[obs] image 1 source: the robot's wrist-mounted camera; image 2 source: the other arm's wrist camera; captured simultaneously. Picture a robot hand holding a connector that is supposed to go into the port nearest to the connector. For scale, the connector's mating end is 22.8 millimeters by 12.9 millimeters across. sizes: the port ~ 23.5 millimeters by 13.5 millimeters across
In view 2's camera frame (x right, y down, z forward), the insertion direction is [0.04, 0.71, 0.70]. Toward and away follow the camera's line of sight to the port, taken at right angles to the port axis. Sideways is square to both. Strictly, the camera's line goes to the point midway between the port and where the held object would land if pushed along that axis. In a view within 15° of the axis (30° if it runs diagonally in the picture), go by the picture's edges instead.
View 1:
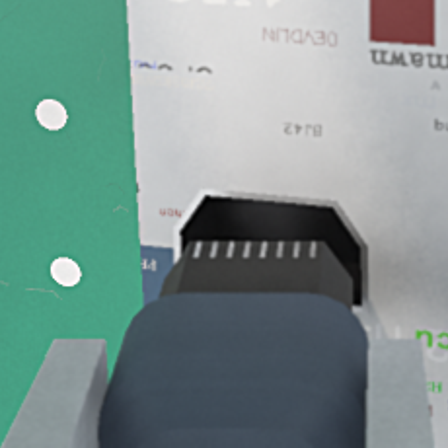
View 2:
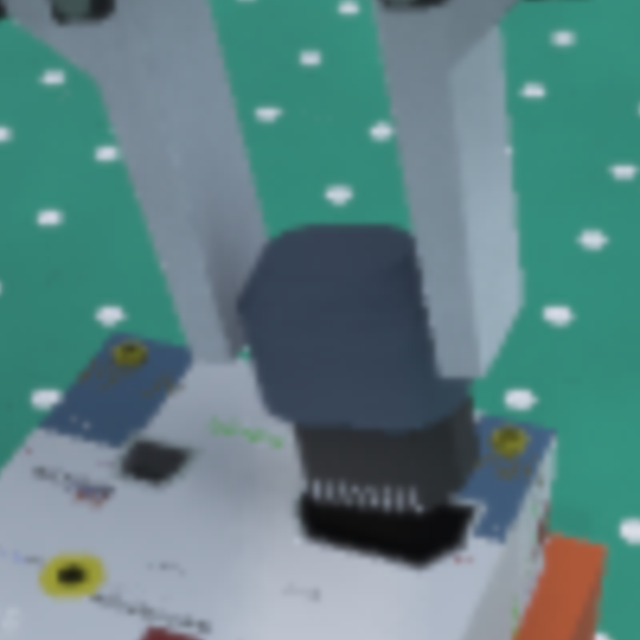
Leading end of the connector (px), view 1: x=258, y=287
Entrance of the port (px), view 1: x=269, y=249
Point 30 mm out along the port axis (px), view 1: x=192, y=390
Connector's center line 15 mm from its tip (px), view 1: x=246, y=359
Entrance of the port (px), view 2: x=380, y=519
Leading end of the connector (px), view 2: x=385, y=478
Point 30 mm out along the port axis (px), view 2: x=380, y=338
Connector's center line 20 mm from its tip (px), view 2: x=358, y=353
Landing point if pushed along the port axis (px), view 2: x=385, y=508
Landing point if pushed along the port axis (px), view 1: x=270, y=265

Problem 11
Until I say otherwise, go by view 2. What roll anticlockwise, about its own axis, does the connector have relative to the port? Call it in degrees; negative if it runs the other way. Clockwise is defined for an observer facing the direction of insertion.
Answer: 0

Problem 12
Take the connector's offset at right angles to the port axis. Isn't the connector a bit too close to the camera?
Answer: No

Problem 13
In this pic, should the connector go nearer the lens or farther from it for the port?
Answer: Nearer

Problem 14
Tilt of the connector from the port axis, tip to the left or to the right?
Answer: Right

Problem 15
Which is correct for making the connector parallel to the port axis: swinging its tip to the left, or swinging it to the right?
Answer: Left

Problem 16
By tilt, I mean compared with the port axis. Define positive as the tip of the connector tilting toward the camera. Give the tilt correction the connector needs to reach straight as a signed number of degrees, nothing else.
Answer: -4

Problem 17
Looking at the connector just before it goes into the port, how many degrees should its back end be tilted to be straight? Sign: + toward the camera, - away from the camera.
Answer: +4°

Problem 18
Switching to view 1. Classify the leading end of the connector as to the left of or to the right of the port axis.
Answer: Right

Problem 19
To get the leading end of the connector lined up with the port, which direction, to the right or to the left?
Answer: Left
